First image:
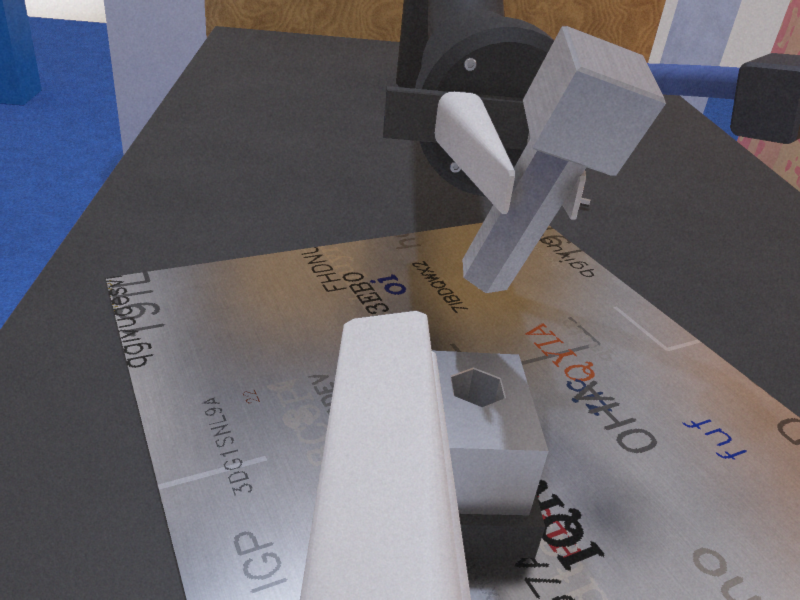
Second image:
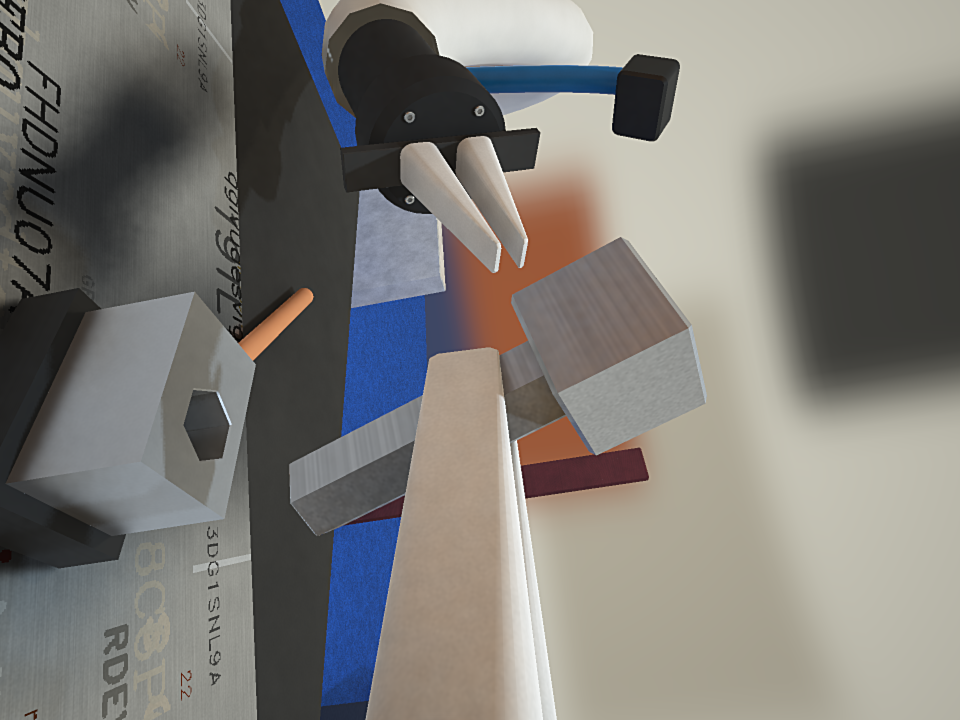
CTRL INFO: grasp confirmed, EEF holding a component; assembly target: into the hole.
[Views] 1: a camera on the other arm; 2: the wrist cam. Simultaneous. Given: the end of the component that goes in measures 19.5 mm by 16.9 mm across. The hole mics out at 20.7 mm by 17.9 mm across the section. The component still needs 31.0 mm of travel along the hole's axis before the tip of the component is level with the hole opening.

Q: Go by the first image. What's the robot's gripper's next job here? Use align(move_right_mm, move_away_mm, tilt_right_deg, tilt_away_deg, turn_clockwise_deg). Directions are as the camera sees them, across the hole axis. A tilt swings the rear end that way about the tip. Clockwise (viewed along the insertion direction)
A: align(5.6, -24.7, -16, 8, -2)
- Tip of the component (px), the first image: (483, 275)
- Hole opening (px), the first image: (477, 386)
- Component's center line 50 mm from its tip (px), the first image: (550, 166)
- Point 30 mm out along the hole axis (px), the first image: (491, 318)
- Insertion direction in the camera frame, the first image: [-0.10, 0.83, 0.55]
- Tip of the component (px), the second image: (312, 497)
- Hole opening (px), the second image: (209, 424)
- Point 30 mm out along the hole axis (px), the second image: (319, 406)
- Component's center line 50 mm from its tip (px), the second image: (507, 399)
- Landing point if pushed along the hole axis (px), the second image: (183, 517)
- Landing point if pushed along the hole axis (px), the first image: (470, 343)
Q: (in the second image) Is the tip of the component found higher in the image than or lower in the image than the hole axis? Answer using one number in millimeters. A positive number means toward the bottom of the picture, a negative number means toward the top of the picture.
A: 21
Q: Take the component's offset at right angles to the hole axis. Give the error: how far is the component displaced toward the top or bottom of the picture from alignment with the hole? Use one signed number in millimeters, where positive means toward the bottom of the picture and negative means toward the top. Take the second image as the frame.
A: +21 mm
